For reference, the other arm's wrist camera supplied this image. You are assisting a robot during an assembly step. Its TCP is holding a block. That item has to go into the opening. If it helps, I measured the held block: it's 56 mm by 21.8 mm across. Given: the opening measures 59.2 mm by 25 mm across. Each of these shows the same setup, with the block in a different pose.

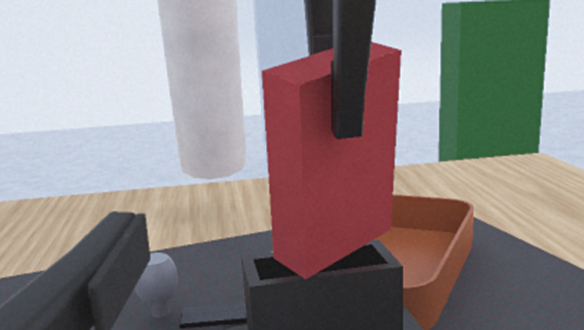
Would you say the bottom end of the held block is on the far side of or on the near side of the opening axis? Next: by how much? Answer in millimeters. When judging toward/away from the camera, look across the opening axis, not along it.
6.3 mm to the far side
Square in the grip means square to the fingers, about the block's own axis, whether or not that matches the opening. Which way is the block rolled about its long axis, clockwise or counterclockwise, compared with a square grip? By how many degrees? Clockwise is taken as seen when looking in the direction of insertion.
30° counterclockwise
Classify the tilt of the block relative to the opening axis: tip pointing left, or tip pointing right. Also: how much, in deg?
2° left
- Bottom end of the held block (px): (334, 243)

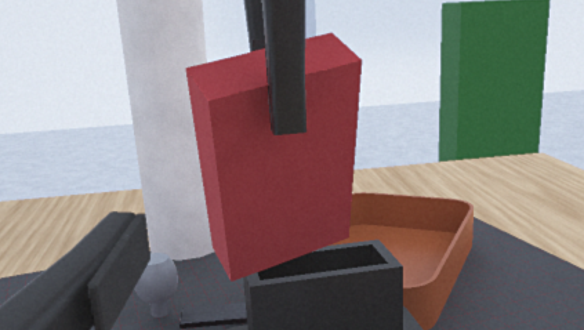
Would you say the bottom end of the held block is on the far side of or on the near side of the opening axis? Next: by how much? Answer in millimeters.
11.8 mm to the near side
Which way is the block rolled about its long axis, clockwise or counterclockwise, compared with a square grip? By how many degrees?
14° counterclockwise
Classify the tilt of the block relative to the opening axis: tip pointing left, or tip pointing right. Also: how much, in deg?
2° left
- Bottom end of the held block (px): (281, 242)

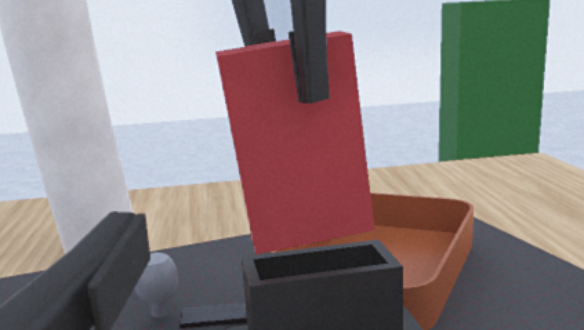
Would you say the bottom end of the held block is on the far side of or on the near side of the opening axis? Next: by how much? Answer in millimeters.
9.1 mm to the far side
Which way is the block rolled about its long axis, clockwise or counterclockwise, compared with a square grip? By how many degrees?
24° clockwise
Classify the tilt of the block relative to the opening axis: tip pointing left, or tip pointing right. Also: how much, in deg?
5° right
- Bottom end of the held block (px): (311, 234)

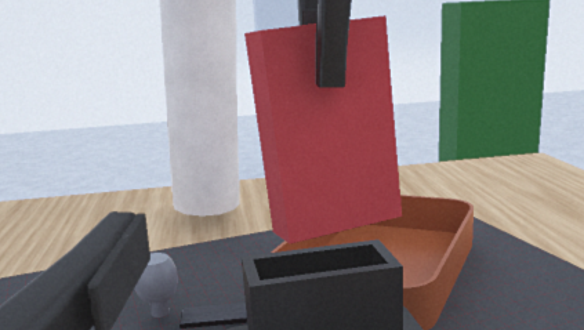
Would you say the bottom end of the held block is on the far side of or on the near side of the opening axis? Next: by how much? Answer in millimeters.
2.9 mm to the far side
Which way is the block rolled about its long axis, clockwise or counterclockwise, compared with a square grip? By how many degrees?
11° counterclockwise
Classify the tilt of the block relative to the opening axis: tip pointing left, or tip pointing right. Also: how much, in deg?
4° right
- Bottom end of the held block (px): (337, 224)

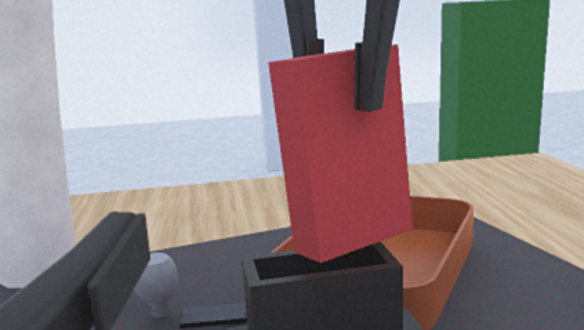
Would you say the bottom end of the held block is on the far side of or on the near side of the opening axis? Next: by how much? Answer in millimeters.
14.4 mm to the far side
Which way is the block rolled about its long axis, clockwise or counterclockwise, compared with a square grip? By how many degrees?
14° clockwise
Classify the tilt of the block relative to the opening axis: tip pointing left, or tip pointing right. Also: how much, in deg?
4° right
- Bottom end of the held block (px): (354, 240)

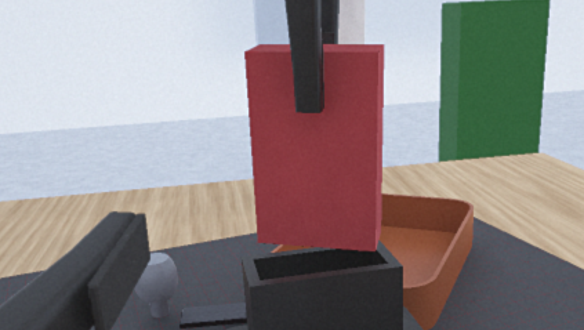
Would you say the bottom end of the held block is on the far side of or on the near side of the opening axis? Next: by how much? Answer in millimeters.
11.7 mm to the far side
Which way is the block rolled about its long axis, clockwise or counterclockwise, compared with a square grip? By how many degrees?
0°
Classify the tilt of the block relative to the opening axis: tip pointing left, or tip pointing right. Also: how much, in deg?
1° left
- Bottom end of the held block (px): (320, 237)

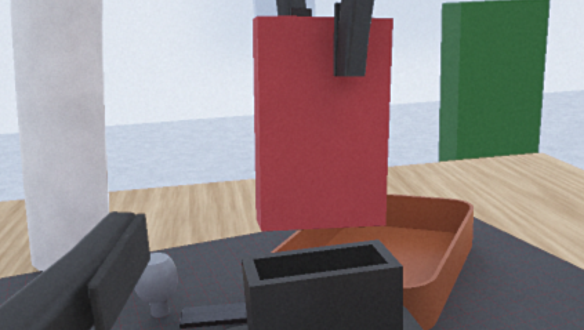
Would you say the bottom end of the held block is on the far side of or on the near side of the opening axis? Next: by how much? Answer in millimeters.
0.1 mm to the far side
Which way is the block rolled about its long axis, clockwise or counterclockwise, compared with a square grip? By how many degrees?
26° clockwise
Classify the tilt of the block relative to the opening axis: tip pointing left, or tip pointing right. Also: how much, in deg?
3° left
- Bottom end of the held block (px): (319, 222)

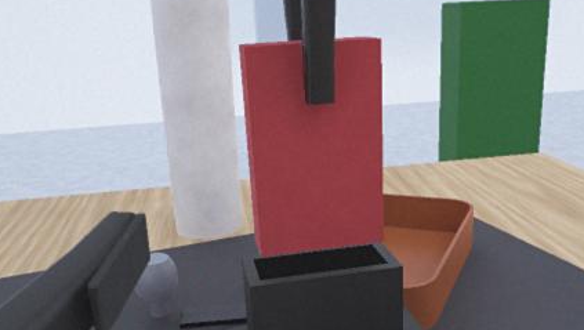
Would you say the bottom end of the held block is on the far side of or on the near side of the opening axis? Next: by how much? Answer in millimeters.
0.0 mm
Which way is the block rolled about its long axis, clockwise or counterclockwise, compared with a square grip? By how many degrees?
0°
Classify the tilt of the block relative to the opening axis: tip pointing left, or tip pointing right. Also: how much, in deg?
0°
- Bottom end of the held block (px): (318, 240)
